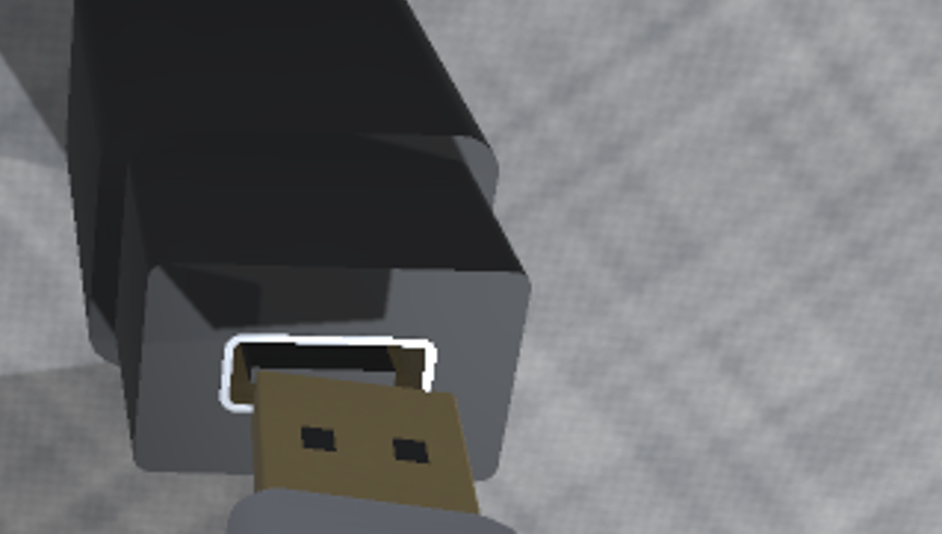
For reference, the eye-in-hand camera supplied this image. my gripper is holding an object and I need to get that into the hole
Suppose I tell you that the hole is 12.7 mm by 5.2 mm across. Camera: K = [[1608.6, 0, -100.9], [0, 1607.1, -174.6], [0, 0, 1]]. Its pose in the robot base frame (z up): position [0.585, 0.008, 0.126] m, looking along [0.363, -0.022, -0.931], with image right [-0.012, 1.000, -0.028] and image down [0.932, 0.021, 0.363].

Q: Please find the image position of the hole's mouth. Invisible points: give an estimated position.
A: (326, 375)
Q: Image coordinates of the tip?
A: (351, 407)
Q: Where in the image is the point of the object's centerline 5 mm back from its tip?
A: (358, 465)
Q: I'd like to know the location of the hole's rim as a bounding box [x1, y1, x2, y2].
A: [227, 340, 428, 409]
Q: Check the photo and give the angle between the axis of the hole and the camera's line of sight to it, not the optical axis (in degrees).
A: 42 deg
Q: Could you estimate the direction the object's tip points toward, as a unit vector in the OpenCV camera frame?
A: [0.17, -0.37, 0.92]
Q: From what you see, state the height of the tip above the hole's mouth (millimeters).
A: 5.5 mm
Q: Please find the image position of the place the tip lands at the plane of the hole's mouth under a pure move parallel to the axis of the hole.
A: (331, 348)
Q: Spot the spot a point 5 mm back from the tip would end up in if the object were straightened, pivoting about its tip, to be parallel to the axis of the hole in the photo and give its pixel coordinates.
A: (370, 466)
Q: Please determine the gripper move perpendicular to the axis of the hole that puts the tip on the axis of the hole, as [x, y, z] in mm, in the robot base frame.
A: [2.2, -0.1, 0.0]
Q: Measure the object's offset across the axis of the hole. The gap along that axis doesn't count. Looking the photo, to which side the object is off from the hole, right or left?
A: Right
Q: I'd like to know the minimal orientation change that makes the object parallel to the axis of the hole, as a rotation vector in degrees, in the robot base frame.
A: [-8, -1, 0]
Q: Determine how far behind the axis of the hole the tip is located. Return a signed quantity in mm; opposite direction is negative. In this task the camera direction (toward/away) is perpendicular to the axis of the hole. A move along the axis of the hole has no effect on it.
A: -2.0
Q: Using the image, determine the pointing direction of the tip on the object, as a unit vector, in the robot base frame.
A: [-0.01, 0.14, -0.99]
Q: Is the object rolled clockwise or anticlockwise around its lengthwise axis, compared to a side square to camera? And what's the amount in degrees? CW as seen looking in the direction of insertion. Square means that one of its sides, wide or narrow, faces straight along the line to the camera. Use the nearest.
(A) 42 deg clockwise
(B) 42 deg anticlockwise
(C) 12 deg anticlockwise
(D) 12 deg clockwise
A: D
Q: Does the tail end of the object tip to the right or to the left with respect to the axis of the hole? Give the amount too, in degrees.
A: Left, 8 deg
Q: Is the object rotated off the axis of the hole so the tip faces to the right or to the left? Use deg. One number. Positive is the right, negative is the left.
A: 8
